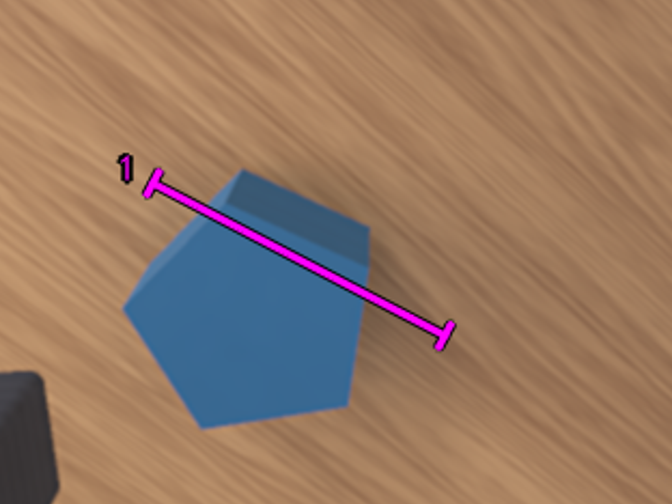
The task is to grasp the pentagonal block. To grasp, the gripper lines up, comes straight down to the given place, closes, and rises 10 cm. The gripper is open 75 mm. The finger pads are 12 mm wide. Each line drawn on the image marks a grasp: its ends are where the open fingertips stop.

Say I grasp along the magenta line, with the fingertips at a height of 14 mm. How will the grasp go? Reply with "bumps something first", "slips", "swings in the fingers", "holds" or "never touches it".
holds
